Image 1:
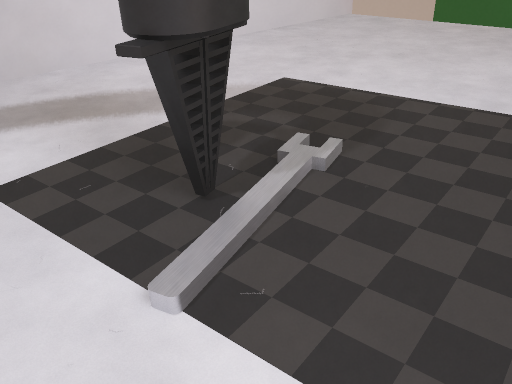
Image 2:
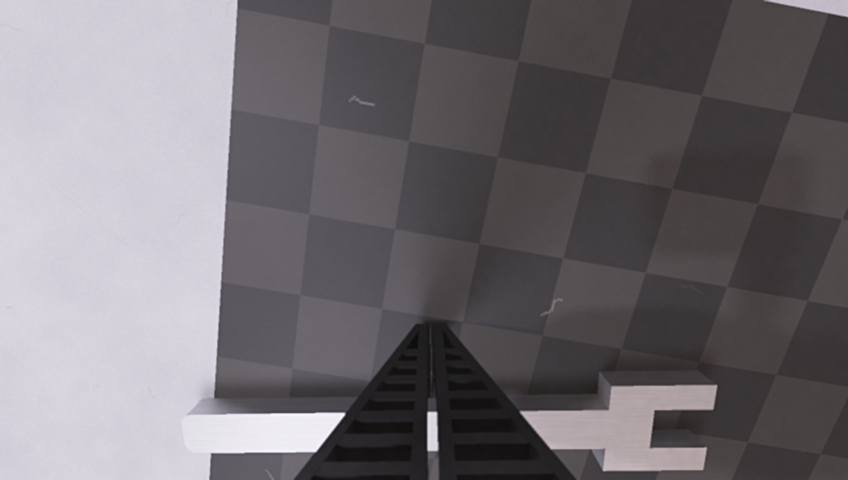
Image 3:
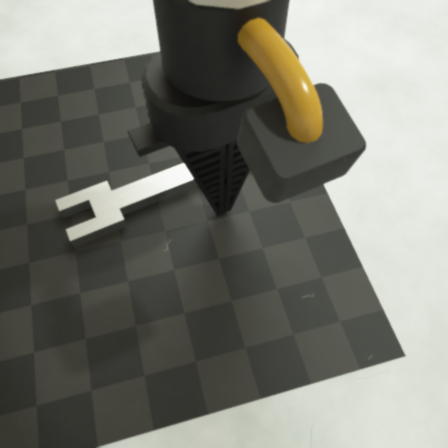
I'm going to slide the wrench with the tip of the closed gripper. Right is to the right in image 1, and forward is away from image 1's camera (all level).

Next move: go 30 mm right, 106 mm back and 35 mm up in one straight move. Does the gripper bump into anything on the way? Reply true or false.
false
